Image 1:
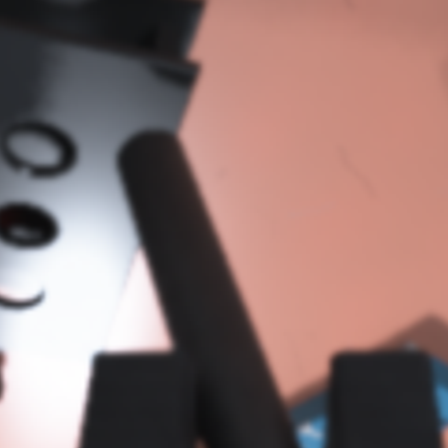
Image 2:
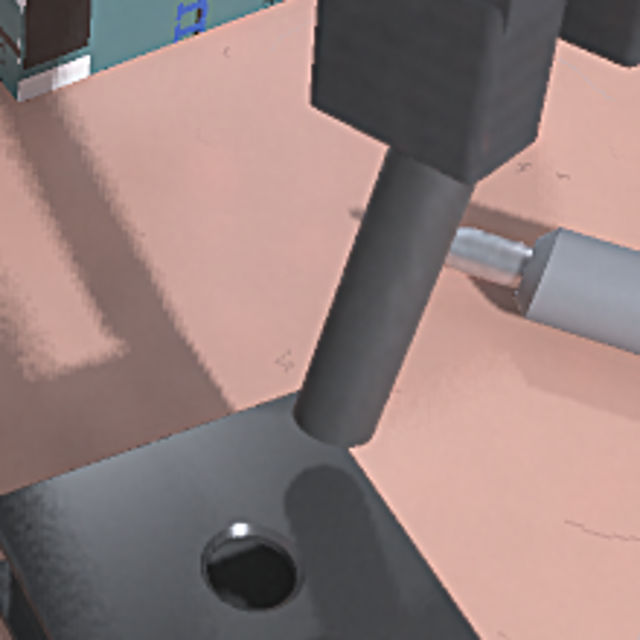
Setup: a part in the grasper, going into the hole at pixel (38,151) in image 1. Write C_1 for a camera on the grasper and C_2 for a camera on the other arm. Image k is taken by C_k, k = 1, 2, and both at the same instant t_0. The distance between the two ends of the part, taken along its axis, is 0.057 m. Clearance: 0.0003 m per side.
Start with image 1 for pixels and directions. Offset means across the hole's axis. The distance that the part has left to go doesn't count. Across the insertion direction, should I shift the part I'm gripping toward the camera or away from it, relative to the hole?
I should shift it away from the camera.
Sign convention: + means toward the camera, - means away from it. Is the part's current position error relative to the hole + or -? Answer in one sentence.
The error is +.
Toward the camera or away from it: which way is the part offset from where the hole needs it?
Toward
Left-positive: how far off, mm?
-13 mm
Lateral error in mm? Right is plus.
13 mm
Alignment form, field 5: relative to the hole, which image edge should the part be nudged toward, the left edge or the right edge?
Left edge
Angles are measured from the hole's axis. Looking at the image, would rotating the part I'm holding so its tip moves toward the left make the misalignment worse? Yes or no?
Yes
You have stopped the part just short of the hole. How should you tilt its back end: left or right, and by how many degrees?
Left, 15°
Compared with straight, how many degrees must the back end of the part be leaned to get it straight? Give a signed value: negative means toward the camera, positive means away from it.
+10°
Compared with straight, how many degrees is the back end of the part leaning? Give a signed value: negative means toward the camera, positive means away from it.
-10°
